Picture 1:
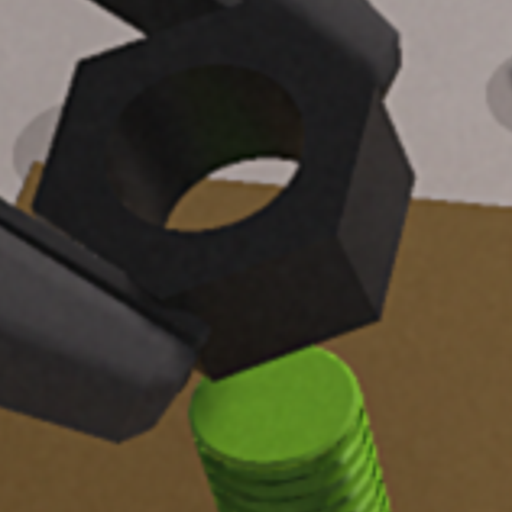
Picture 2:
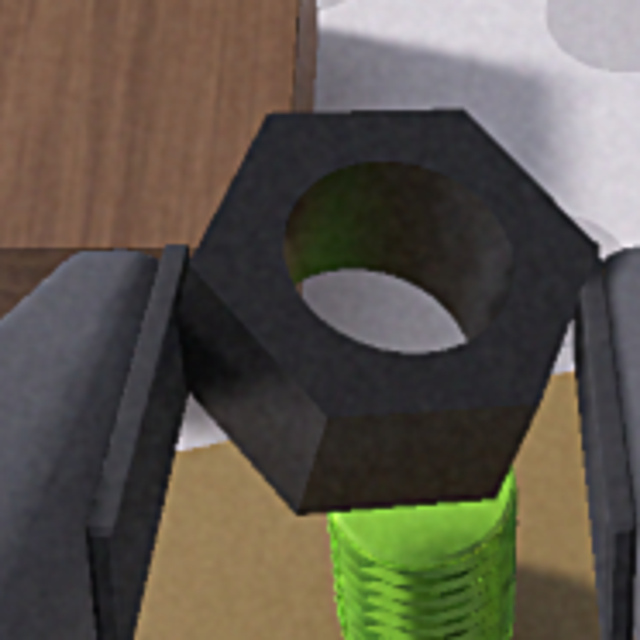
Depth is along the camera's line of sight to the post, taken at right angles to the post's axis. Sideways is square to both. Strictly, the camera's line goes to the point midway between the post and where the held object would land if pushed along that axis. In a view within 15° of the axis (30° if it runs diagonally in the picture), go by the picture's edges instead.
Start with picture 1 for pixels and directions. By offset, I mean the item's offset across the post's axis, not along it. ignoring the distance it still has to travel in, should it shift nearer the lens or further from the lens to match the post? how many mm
nearer the lens, 2.9 mm

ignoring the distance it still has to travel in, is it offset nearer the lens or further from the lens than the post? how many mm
further from the lens, 2.9 mm

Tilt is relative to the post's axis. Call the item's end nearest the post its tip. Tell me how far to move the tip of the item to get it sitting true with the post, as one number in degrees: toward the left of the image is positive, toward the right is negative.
8°

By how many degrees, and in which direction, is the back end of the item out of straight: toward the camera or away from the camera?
10°, toward the camera

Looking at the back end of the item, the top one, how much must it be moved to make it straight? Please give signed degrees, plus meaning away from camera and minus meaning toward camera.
+10°

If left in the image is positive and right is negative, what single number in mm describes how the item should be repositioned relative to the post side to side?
+2.5 mm
